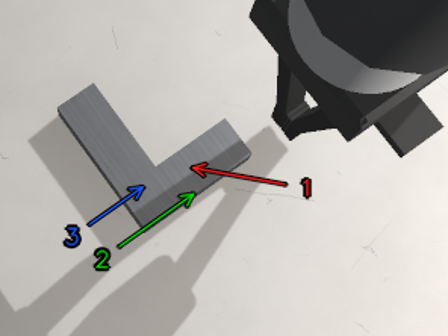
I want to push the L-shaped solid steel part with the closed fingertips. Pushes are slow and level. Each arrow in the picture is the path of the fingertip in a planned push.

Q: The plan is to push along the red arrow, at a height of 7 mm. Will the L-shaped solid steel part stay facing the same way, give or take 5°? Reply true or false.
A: false
